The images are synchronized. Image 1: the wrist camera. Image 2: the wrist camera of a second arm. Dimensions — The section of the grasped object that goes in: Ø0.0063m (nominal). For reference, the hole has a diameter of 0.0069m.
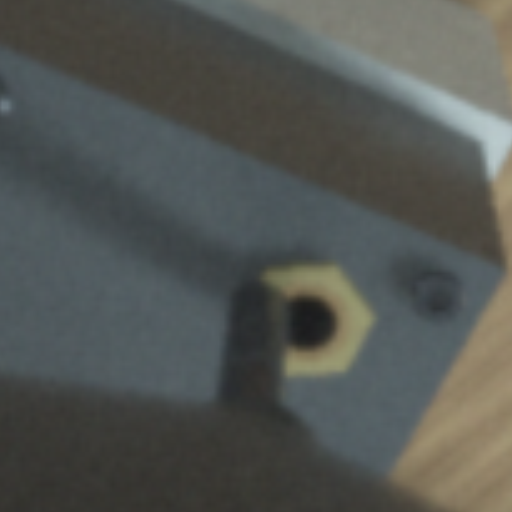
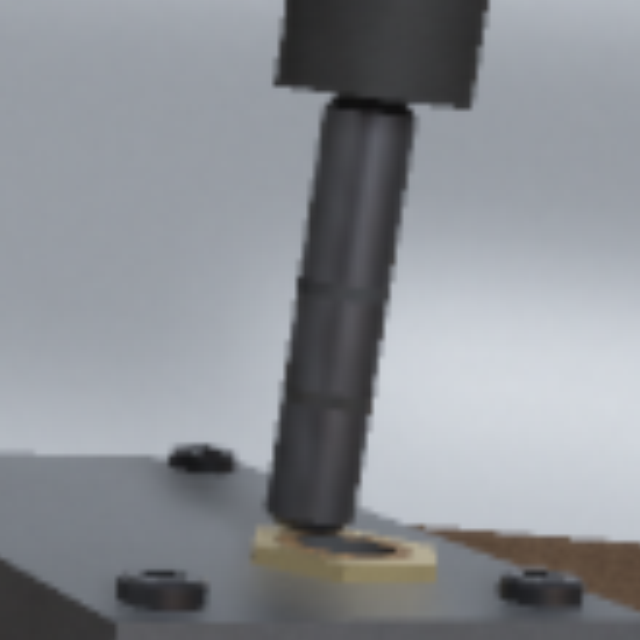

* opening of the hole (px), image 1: (306, 322)
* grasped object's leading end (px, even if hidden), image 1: (259, 304)
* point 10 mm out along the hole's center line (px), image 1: (301, 369)
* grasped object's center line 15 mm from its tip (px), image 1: (252, 375)
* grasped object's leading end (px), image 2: (307, 527)
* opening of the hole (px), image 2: (345, 546)
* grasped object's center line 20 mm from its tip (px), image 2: (350, 245)
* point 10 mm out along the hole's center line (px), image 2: (362, 402)
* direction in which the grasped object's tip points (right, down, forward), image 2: [-0.12, 0.96, 0.27]
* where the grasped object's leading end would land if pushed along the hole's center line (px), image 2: (307, 530)
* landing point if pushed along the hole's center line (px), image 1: (259, 303)

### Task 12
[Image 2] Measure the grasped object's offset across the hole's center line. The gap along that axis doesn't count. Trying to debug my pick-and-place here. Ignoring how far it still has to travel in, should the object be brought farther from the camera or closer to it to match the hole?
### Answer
Closer

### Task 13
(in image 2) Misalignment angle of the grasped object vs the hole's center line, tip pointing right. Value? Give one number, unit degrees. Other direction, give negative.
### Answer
-2

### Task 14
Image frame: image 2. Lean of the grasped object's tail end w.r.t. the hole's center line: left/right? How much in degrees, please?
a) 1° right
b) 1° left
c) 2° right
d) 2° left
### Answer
c

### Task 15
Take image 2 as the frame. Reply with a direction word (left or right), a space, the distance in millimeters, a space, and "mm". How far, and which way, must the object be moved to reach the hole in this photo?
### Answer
right 2.7 mm

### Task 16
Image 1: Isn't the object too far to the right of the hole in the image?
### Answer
No
